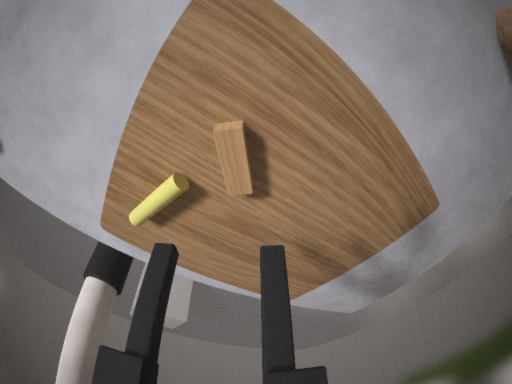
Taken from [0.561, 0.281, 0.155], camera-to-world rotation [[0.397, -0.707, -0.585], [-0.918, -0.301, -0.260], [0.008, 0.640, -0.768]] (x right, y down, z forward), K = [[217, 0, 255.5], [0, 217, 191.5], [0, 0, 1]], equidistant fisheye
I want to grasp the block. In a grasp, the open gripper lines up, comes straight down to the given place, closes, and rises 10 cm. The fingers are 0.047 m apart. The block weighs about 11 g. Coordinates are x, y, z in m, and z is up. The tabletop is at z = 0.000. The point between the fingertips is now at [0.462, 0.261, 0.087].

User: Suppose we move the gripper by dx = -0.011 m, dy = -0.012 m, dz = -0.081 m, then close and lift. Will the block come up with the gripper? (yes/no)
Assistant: yes

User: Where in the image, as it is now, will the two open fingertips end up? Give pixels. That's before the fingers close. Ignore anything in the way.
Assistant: [211, 183] and [265, 182]
